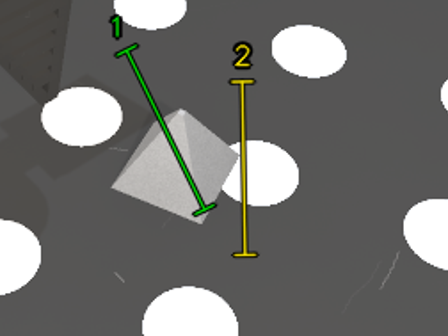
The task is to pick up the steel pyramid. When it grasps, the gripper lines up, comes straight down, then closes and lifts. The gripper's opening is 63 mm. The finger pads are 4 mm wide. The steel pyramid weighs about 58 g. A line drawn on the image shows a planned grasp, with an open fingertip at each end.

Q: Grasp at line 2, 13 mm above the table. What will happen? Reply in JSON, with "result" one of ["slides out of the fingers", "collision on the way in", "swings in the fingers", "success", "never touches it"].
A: {"result": "never touches it"}
